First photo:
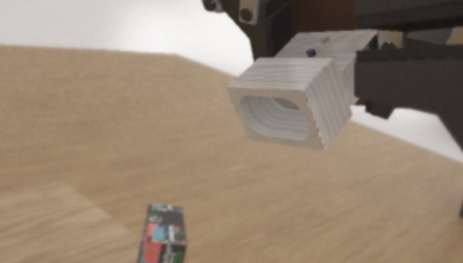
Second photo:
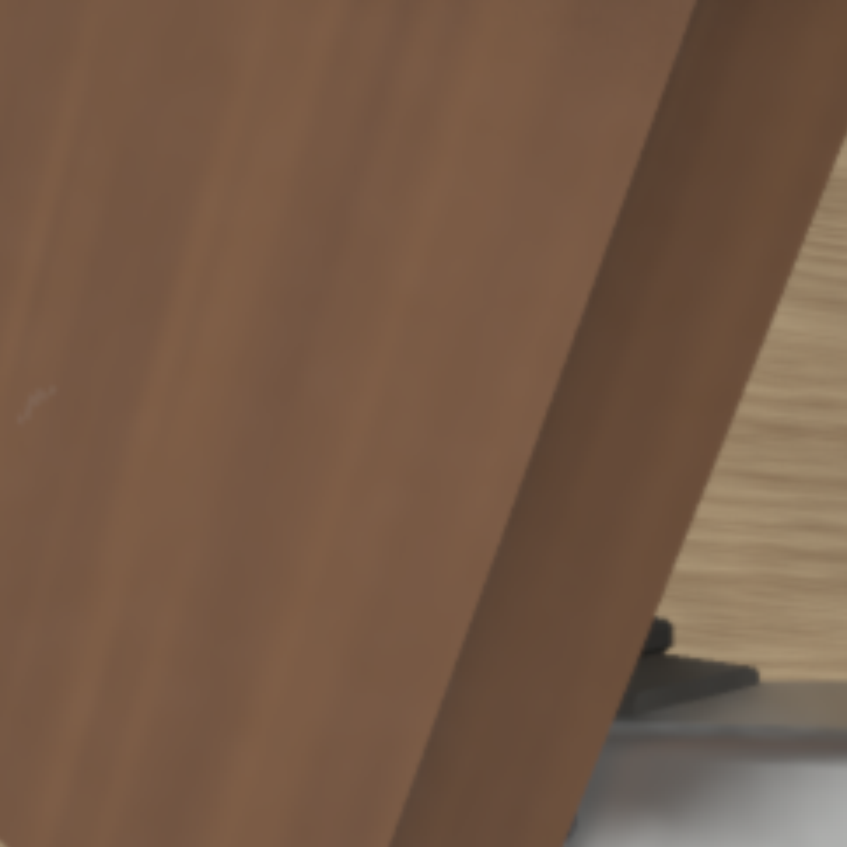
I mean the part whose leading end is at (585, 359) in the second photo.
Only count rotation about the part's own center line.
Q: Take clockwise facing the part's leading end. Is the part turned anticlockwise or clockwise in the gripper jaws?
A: anticlockwise
